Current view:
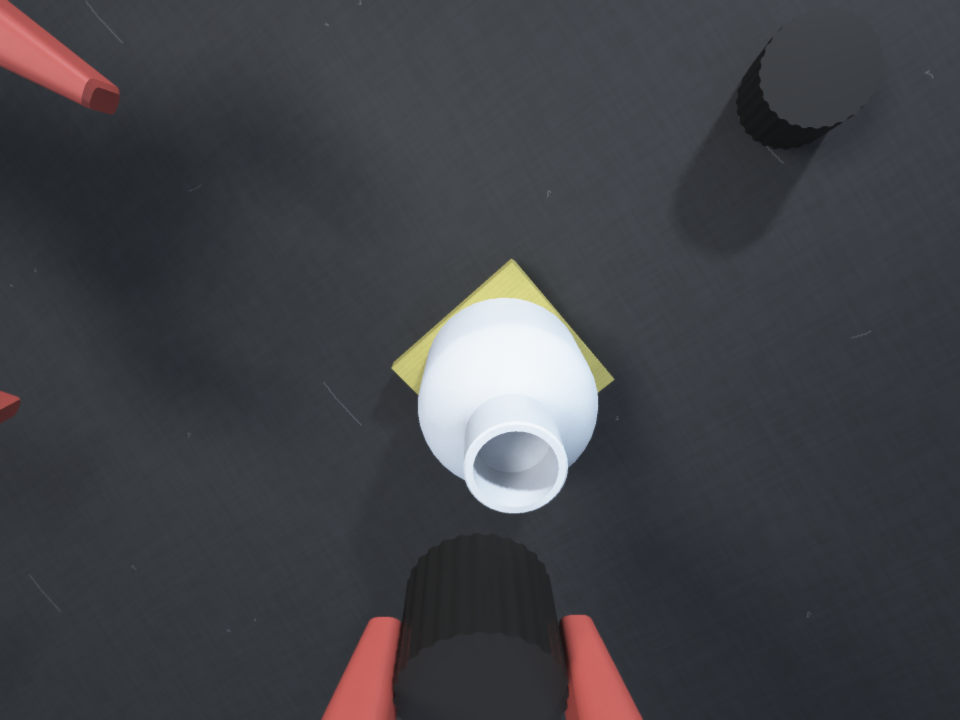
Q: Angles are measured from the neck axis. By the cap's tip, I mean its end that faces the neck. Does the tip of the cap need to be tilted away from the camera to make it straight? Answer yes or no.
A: yes
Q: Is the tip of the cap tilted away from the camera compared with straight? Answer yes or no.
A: no
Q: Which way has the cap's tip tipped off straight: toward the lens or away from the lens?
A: Toward the lens, by 3°.
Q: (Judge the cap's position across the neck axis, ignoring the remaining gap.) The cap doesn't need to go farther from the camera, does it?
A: No, it doesn't.
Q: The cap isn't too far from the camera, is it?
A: Yes, it is.
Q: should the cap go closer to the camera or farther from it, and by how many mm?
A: closer to the camera, 17.8 mm
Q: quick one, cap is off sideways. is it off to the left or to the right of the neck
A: to the left
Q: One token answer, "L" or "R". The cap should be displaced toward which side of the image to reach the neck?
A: R
